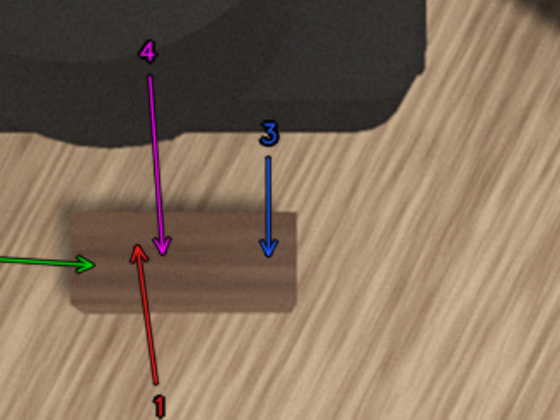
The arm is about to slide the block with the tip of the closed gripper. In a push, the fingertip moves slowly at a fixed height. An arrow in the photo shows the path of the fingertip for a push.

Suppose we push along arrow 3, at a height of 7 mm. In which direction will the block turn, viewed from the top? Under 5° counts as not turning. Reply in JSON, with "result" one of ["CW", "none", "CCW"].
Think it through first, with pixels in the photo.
The push goes from (268, 157) to (268, 254).
In the photo, it goes mostly down.
The center of mass is at (185, 264).
The push's line passes right of the center of mass.
Pushing down, right of the center of mass, turns it clockwise.
Answer: {"result": "CW"}
